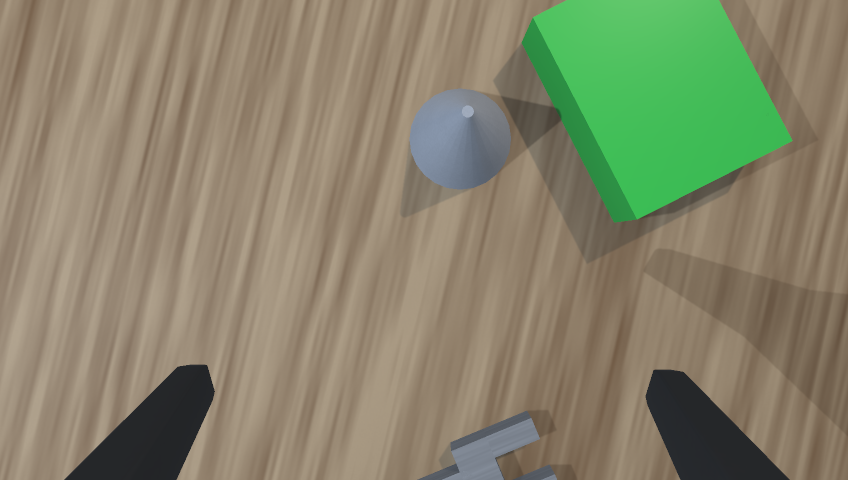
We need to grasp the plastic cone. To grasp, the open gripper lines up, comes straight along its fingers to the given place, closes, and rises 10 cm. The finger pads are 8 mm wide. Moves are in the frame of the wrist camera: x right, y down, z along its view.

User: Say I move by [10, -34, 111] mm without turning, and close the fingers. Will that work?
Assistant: No

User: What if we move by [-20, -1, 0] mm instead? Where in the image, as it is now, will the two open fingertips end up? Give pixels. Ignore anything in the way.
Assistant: [85, 375] and [522, 380]

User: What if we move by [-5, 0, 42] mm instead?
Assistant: [263, 330] and [549, 333]

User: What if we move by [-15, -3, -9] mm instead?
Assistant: [80, 378] and [576, 383]
